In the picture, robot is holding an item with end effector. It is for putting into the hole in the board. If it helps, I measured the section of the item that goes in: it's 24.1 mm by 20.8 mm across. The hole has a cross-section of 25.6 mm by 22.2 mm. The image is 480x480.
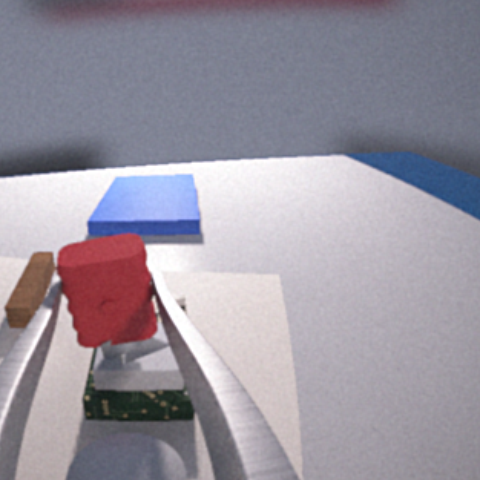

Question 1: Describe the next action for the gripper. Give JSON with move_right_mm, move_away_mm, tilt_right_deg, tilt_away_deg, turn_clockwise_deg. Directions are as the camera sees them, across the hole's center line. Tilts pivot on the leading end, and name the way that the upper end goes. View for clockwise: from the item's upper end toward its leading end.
{"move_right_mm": 8.9, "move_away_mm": 3.6, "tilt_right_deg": 5, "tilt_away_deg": 5, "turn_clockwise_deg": 8}

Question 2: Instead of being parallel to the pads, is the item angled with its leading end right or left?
Right
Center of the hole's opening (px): (139, 345)
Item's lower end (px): (120, 346)
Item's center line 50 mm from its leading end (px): (100, 255)
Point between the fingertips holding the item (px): (107, 278)
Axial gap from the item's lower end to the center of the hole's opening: 3.1 mm
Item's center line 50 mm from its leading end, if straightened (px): (111, 249)
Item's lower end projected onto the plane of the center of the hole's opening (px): (121, 351)
